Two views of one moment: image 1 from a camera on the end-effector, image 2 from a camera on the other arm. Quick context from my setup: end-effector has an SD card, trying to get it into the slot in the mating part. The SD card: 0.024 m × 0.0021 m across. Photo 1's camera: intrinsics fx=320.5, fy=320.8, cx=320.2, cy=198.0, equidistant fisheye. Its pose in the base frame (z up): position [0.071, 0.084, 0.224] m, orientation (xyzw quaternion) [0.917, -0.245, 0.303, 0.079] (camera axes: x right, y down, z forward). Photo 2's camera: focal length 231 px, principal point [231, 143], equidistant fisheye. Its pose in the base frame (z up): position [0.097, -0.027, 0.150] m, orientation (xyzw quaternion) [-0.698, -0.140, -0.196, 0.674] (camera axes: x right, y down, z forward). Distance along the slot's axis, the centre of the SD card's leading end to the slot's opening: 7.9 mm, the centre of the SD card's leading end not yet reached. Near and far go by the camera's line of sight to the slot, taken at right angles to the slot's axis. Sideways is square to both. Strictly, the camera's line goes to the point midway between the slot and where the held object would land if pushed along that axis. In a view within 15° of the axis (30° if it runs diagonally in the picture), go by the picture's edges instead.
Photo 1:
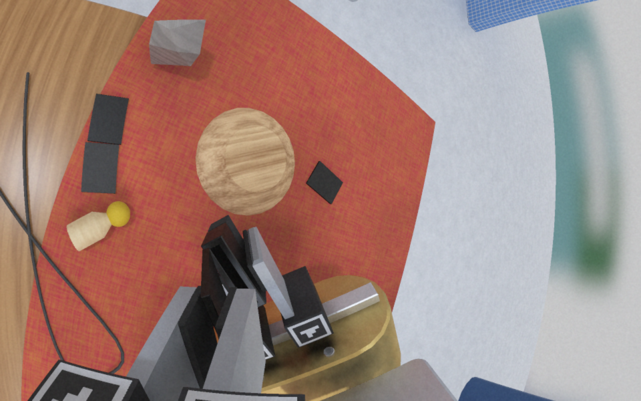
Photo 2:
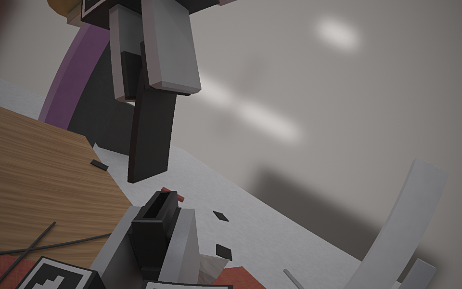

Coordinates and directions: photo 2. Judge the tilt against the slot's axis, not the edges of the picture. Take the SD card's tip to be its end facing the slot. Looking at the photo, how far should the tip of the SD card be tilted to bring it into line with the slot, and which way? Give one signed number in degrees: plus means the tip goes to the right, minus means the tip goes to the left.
9°
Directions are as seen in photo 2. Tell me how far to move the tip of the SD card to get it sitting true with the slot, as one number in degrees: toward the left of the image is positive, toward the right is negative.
-9°
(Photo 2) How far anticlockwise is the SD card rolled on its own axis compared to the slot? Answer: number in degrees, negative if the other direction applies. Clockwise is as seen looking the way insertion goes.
-14
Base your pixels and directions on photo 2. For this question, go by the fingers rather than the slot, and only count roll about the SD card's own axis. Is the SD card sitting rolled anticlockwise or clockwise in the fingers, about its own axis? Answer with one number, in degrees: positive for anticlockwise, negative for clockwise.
12
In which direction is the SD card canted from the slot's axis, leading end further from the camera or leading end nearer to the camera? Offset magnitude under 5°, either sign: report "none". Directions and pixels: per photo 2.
none
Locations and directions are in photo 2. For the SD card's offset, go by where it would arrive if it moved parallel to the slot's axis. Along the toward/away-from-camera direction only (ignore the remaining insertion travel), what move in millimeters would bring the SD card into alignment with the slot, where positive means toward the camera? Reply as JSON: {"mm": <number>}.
{"mm": 4.8}
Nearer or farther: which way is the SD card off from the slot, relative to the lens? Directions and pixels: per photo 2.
Farther
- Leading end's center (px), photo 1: [217, 282]
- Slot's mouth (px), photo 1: [234, 277]
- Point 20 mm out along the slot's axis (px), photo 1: [229, 309]
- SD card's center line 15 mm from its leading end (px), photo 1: [220, 304]
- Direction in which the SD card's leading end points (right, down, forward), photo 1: [-0.33, -0.18, 0.93]
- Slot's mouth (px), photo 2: [158, 202]
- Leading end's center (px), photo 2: [149, 176]
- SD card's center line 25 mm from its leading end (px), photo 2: [158, 98]
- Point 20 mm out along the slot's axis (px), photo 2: [153, 138]
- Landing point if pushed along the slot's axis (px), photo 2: [152, 199]
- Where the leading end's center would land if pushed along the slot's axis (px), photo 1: [220, 271]
